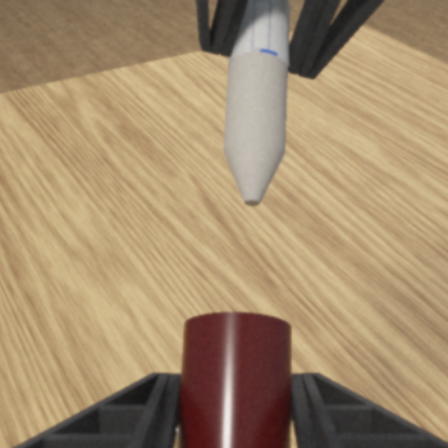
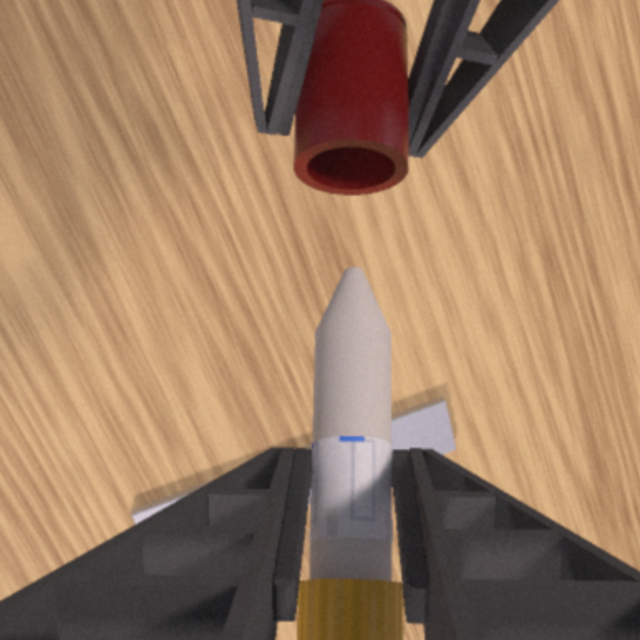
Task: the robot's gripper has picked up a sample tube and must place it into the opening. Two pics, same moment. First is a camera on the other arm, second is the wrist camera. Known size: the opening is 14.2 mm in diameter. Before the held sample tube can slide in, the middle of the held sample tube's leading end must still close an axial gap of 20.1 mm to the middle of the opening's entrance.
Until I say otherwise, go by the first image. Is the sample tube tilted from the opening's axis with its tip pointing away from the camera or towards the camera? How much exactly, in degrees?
2° away
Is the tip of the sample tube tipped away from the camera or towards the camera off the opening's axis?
away
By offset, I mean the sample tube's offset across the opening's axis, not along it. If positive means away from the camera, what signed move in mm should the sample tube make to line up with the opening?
+6.6 mm
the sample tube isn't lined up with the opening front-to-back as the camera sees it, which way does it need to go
back, away from the camera
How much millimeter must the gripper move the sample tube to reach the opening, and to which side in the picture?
1.8 mm to the left
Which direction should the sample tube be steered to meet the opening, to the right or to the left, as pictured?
It should be steered to the left.
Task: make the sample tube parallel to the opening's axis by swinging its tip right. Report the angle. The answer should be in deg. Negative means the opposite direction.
1
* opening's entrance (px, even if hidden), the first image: (237, 327)
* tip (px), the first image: (252, 203)
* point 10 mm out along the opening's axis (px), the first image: (239, 272)
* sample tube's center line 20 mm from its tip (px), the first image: (256, 99)
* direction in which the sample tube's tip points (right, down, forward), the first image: [-0.05, 0.96, -0.26]
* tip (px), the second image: (353, 271)
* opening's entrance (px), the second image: (351, 169)
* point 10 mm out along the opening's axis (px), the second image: (350, 226)
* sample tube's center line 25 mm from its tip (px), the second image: (352, 439)
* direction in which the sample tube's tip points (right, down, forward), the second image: [0.02, -0.94, 0.33]
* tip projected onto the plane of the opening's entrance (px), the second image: (354, 147)
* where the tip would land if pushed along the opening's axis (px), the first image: (249, 316)
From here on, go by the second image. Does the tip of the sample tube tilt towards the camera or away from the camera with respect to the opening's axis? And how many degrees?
3° away
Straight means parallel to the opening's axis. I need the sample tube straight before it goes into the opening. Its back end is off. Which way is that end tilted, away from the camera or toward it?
Toward the camera.
